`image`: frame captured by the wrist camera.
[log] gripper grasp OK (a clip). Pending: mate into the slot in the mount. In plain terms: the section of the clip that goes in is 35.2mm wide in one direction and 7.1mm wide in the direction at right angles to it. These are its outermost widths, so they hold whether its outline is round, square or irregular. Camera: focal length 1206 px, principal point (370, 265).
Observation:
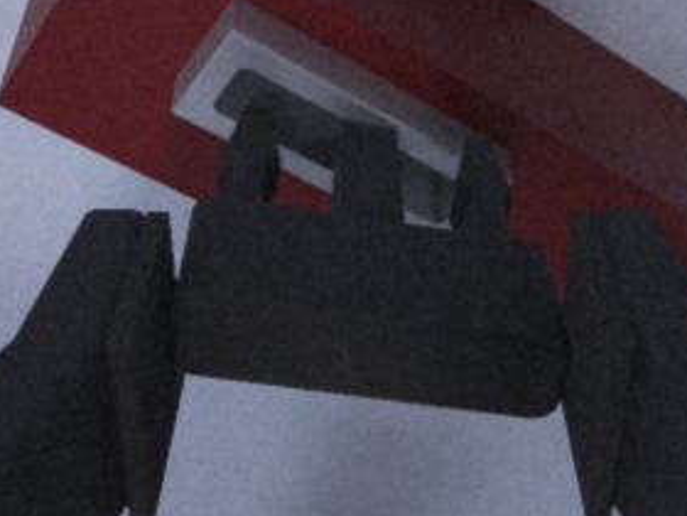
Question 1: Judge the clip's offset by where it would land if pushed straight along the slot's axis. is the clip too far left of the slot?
no
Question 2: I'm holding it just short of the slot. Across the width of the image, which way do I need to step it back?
To the left.
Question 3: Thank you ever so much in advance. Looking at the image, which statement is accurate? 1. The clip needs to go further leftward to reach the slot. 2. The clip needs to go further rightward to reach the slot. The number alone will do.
1
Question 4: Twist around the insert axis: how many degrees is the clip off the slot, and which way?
24.9°, counterclockwise
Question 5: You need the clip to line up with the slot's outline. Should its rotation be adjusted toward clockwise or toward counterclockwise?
It should be adjusted toward clockwise.
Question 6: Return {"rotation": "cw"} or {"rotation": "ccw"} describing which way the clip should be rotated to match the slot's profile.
{"rotation": "cw"}
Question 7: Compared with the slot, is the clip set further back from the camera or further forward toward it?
Further forward
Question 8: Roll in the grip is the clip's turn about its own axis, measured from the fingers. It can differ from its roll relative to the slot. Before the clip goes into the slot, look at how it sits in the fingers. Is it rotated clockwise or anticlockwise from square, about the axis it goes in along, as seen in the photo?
It's rotated clockwise from square.
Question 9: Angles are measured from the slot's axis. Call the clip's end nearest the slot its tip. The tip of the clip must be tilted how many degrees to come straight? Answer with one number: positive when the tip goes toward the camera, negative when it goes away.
+12.2°
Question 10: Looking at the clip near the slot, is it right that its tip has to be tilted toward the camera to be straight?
Yes
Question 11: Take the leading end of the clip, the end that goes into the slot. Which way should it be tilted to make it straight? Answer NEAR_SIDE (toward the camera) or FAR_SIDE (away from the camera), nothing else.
NEAR_SIDE
